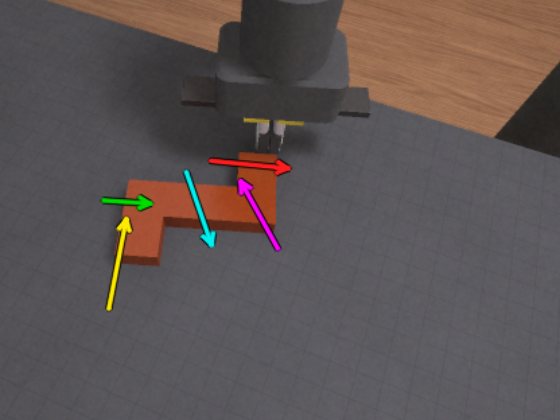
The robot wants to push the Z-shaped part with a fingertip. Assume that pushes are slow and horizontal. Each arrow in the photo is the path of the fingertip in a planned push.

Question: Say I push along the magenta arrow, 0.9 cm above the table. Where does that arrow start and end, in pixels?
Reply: From (278, 248) to (240, 181)

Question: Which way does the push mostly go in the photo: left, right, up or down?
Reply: up

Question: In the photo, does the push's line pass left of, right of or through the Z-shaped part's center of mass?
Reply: Right of it

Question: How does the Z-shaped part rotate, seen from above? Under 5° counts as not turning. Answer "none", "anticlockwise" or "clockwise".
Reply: anticlockwise
